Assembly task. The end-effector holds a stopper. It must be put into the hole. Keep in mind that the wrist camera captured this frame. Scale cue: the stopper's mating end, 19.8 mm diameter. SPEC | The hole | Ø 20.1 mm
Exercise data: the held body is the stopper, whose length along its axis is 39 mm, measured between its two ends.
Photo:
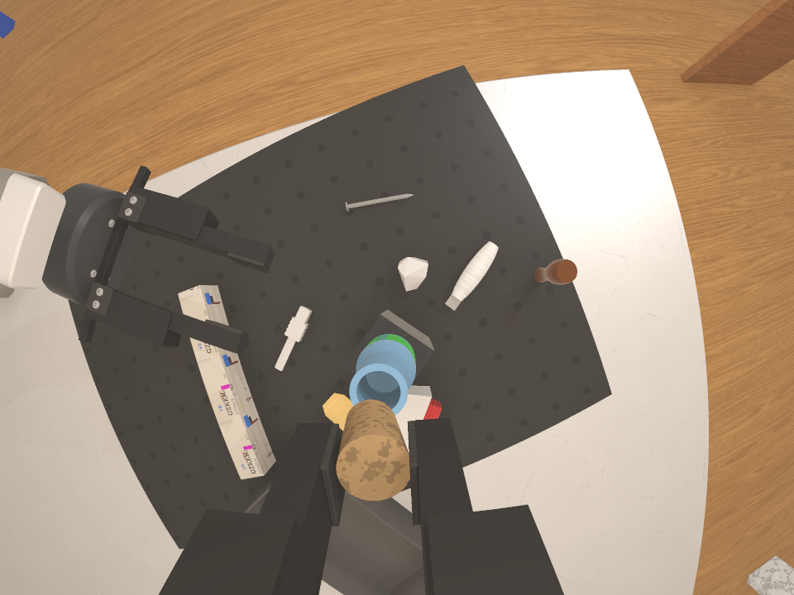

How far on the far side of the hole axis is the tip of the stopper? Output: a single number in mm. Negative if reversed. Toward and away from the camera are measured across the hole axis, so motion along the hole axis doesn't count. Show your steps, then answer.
Tip at (371, 423), hole at (378, 392)
Gap along the axis ≈ 36.0 mm
Pushed straight in, it lands at (378, 398)
Its miss has a component of 5.5 px to the far side
Scale that way ≈ 2.09 px/mm
Offset = 5.5 / 2.09 = 2.6 mm
=> 2.6

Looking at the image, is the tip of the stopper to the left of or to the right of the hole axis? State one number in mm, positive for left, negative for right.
-1.0

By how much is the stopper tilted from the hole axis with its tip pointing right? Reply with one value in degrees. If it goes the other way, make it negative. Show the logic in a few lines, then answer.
Tip at (371, 423)
30 mm back along its center line: (373, 456)
If it were straight, that would be at (361, 455)
The difference has a component of 12.0 px right
At about 3.39 px/mm, that's 12.0 / 3.39 = 3.5 mm
Its tail end leans asin(3.5 / 30) = 7° that way, so its tip points left
=> -7

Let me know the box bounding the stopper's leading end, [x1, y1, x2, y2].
[346, 399, 396, 445]

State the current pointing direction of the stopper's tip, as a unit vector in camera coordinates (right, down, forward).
[-0.08, -0.03, 1.00]
